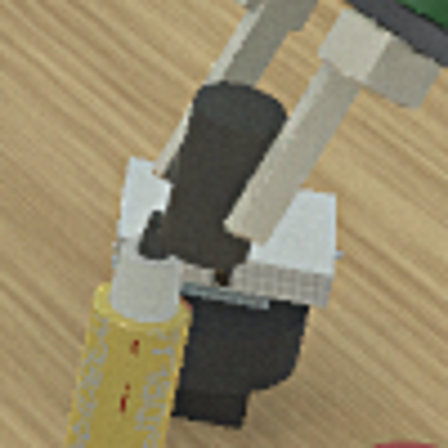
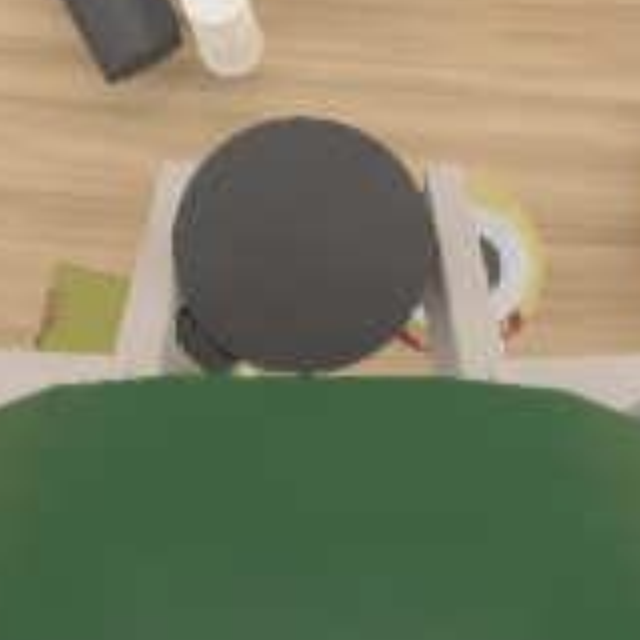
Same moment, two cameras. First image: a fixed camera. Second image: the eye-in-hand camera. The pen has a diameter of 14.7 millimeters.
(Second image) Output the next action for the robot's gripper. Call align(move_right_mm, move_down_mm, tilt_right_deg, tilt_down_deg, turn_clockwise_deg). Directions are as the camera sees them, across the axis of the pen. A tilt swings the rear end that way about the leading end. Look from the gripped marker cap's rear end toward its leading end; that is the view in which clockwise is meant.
align(15.2, 1.7, 3, 0, 0)
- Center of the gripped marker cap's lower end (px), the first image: (204, 244)
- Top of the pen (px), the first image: (160, 216)
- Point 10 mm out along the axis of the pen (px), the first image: (169, 175)
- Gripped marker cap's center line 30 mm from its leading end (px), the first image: (237, 120)
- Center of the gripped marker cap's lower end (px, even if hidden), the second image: (322, 250)
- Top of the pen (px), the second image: (477, 266)
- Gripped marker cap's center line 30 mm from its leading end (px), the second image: (304, 246)
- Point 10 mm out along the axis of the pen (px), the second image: (490, 266)
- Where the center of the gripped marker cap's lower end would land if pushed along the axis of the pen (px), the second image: (322, 250)
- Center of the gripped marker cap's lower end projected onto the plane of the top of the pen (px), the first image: (202, 254)
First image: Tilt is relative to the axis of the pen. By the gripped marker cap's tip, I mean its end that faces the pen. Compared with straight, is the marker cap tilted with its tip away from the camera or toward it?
It's tilted with its tip away from the camera.
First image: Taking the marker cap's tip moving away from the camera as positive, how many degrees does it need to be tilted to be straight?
-1.9°
